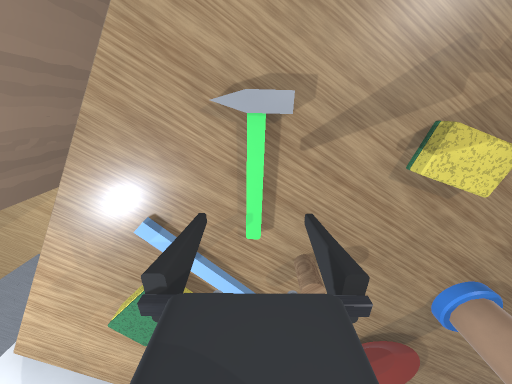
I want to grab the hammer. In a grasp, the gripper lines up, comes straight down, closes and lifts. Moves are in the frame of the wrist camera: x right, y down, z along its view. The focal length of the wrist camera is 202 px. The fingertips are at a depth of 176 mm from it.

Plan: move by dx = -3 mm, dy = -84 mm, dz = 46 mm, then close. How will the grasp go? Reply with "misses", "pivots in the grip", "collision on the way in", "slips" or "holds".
holds

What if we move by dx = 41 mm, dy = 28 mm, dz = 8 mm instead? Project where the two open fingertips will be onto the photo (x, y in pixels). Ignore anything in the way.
(253, 247) and (347, 248)

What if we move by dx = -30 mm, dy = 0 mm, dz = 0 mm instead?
(172, 218) and (270, 218)

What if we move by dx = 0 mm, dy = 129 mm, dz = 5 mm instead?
(208, 361) and (303, 362)

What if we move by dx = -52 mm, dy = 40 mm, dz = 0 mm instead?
(146, 264) and (244, 265)

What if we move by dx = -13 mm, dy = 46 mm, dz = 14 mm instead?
(196, 264) and (287, 265)

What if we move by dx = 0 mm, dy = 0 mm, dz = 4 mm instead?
(207, 217) and (303, 218)

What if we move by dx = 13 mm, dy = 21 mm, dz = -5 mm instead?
(220, 243) and (321, 244)

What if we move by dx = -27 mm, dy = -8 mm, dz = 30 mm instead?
(186, 206) and (270, 207)
